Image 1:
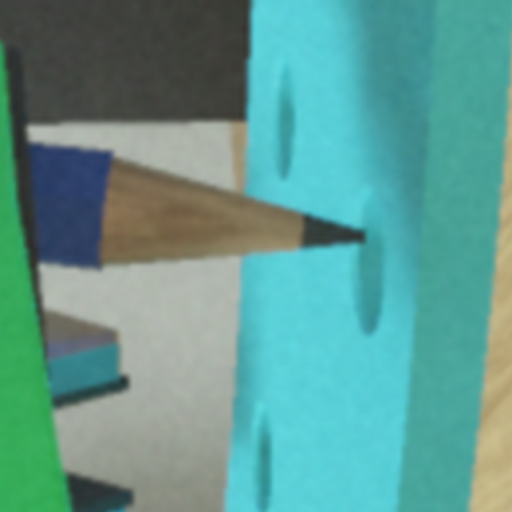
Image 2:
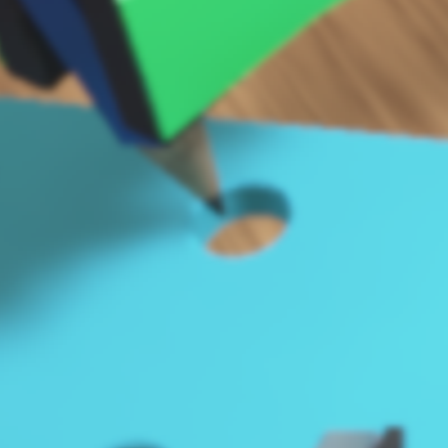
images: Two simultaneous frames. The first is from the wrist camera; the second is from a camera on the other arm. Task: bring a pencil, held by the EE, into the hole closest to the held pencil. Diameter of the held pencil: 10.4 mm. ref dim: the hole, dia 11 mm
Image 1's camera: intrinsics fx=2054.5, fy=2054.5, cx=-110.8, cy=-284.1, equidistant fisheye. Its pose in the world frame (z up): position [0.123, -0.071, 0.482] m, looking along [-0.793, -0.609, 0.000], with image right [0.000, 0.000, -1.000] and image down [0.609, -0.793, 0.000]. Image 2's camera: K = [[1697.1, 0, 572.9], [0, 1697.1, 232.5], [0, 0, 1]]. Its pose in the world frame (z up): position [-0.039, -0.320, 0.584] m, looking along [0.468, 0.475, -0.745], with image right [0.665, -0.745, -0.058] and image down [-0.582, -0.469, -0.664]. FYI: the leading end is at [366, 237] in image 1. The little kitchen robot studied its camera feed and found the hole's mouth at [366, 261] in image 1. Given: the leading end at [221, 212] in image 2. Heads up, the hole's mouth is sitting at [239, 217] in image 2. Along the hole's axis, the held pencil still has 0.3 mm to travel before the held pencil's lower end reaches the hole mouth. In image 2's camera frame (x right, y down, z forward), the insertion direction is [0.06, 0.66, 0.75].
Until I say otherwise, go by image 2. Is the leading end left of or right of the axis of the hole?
Left
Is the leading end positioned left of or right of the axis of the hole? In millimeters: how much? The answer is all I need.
1.8 mm left
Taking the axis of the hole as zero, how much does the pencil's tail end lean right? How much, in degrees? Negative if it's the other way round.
-9
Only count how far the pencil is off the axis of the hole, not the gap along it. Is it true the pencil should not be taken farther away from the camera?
Yes
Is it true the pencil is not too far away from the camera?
No
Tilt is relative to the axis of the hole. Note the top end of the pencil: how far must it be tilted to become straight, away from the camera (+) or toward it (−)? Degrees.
8°
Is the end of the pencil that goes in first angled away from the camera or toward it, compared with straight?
away
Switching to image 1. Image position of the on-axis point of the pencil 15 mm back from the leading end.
[177, 218]
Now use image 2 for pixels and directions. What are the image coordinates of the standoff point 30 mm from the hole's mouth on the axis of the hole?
[178, 17]
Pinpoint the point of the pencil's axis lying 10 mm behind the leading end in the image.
[191, 165]
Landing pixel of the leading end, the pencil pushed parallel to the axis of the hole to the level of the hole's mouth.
[221, 214]
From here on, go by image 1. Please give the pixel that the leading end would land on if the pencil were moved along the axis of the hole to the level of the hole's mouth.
[369, 236]
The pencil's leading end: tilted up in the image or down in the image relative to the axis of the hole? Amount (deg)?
7 degrees down
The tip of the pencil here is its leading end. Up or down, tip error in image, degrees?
Down 7°
